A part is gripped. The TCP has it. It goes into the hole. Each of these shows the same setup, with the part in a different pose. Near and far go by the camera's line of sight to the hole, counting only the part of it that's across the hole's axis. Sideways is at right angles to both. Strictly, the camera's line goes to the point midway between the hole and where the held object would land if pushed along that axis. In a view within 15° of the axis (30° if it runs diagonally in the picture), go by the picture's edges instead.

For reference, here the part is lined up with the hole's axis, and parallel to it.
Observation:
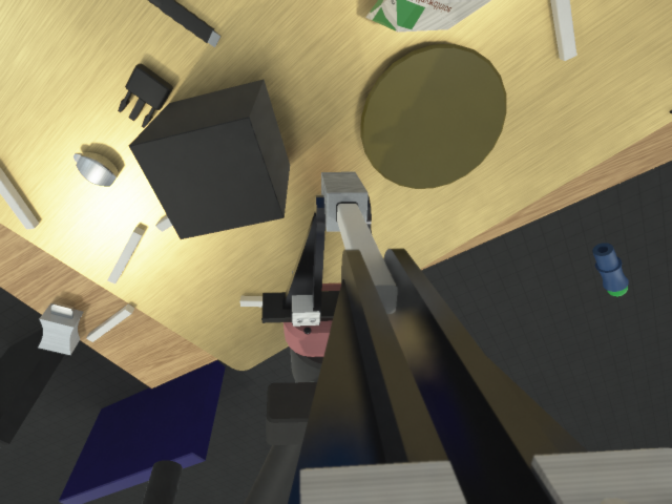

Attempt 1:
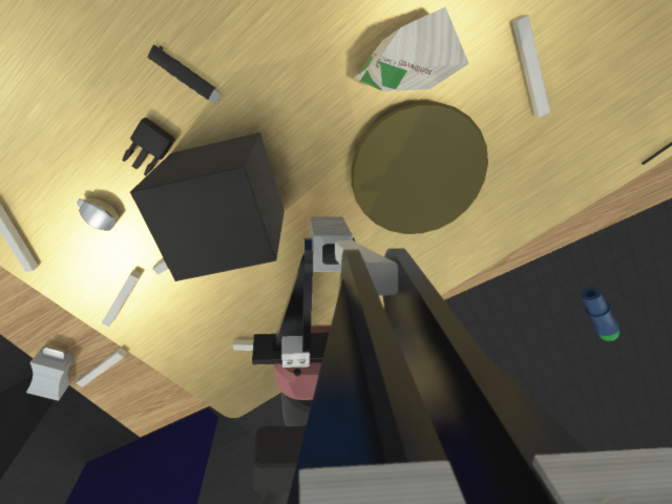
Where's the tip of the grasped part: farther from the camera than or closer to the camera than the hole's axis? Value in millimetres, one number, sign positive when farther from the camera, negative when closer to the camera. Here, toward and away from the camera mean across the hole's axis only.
-2
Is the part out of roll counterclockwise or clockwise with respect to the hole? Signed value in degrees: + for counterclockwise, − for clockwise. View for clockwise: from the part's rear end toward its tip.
1
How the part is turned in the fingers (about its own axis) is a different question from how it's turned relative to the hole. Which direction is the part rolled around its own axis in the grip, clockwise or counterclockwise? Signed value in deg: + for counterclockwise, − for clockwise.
0
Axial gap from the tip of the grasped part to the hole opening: 6 mm

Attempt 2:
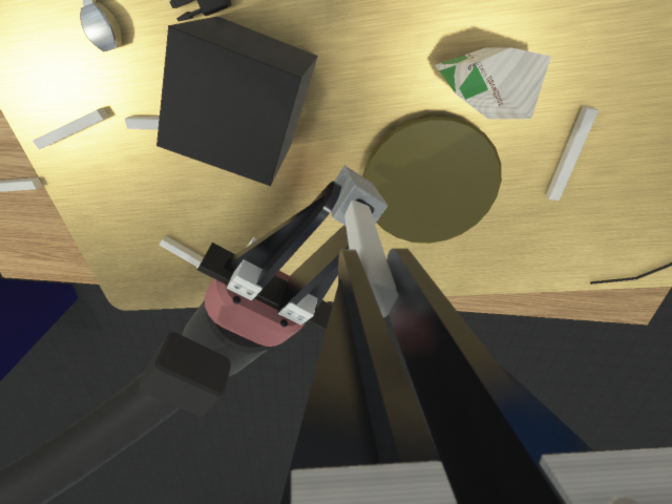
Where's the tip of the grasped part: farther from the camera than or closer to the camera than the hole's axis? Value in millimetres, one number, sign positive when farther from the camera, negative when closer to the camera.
-1
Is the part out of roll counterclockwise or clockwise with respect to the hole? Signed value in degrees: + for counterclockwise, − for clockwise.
11
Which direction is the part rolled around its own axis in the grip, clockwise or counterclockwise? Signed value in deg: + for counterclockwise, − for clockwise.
-21
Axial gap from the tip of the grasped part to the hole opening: 1 mm

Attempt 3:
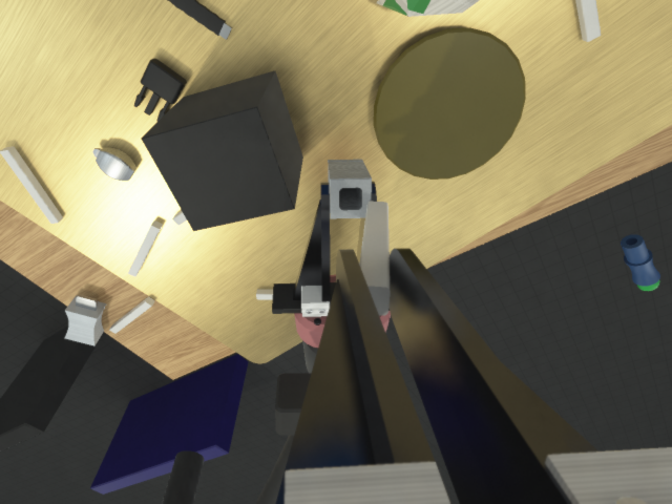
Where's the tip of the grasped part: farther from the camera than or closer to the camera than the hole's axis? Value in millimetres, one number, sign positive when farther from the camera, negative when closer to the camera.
9
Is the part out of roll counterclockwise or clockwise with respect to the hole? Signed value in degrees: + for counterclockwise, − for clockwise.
-2
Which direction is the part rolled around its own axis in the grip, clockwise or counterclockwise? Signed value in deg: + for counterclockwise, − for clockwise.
0
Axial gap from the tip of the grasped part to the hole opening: 1 mm

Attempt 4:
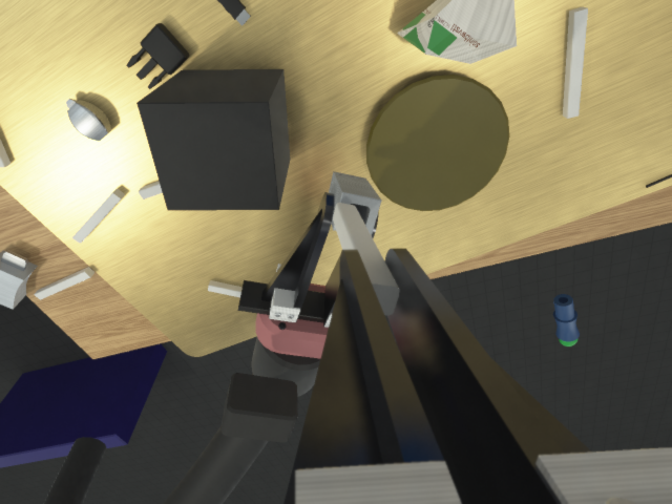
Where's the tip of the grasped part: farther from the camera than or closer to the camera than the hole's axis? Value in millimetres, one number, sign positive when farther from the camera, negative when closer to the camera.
-4
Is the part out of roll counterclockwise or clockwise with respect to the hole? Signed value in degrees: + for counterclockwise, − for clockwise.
0
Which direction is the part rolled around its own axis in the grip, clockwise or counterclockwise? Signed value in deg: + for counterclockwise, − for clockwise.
-12
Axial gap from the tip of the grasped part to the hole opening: 1 mm

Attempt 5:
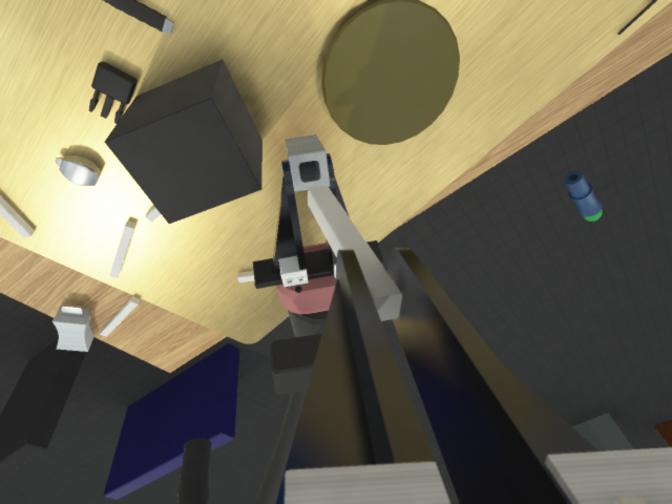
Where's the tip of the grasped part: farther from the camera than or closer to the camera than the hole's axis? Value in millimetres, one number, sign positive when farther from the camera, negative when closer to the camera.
3
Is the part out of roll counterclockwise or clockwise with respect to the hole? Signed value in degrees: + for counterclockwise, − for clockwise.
-8
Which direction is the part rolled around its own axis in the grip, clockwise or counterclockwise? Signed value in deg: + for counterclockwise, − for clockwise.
-1
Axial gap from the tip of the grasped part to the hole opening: 30 mm

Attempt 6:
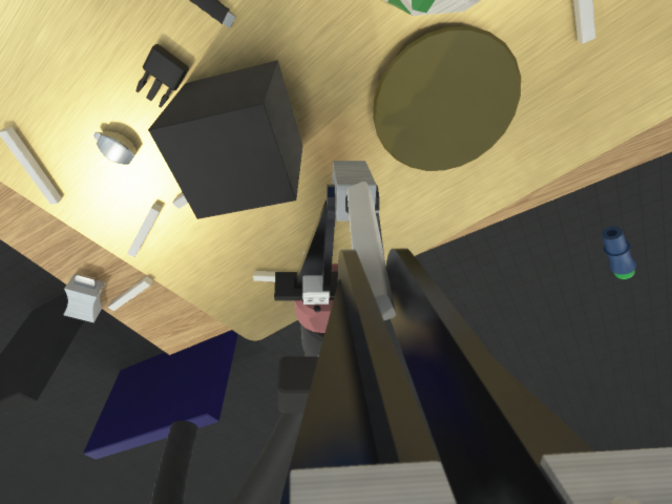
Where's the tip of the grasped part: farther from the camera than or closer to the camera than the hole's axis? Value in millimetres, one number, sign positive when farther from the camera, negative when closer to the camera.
-9
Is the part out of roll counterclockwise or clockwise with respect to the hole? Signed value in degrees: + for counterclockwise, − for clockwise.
24
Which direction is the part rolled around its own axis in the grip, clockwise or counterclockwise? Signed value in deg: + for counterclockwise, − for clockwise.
25
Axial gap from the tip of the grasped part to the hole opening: 12 mm

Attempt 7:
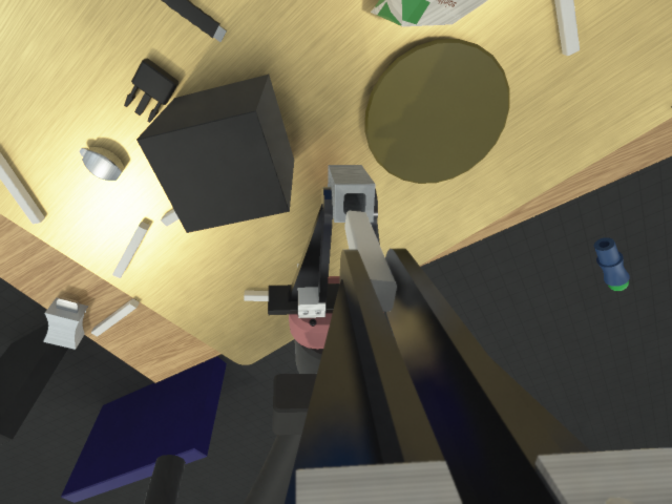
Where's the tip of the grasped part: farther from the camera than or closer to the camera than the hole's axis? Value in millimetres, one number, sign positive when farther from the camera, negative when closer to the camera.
6
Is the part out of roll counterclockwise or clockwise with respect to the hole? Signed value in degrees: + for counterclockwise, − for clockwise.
-6
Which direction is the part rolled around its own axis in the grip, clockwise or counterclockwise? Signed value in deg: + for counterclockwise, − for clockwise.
-6
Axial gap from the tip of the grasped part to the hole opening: 6 mm
